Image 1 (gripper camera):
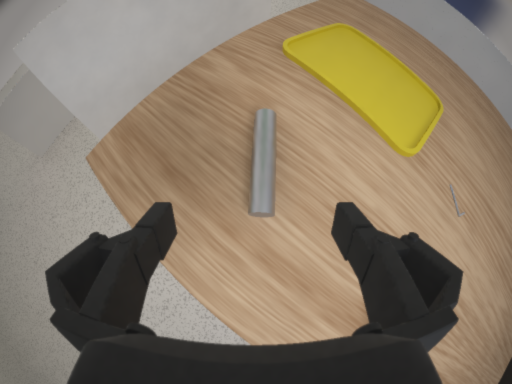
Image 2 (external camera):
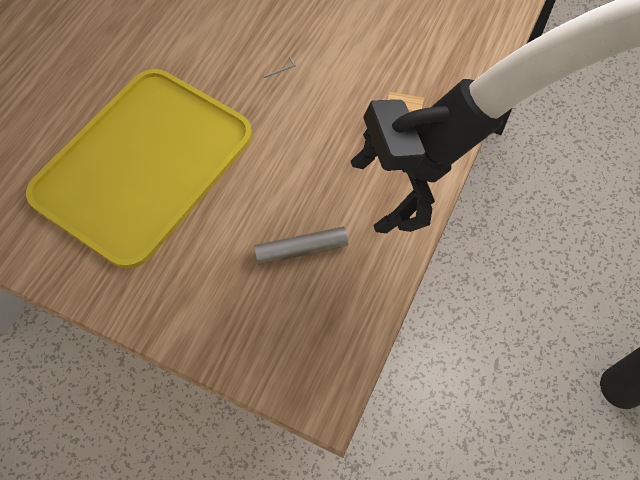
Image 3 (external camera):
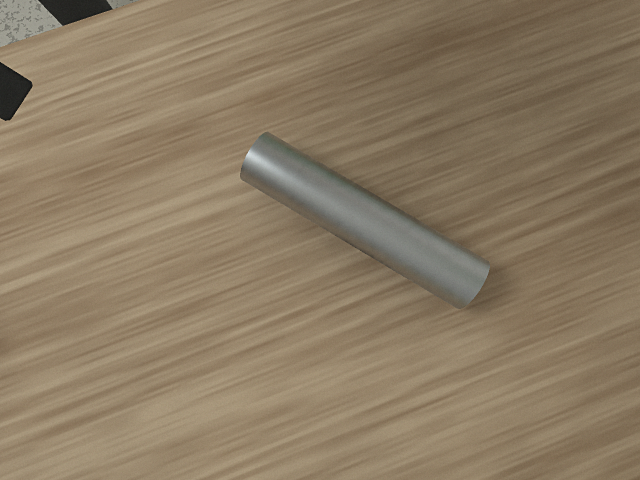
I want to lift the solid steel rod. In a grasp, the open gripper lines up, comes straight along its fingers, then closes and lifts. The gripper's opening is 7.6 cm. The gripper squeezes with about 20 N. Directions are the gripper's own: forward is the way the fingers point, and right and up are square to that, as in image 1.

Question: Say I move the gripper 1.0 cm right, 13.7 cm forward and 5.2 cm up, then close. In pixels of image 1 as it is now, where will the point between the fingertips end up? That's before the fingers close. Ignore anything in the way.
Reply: [264, 104]

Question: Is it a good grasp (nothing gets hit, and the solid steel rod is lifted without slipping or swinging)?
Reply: No

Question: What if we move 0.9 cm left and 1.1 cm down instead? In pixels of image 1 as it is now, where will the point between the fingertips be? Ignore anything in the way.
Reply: [235, 239]

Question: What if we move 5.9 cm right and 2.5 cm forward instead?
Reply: [351, 197]

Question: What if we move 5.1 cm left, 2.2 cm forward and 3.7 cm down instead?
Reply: [177, 249]

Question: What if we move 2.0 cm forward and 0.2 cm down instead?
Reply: [254, 204]

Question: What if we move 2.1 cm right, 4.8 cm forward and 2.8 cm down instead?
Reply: [283, 219]

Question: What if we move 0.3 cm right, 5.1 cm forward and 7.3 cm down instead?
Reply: [257, 262]

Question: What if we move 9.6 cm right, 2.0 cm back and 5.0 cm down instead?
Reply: [406, 297]
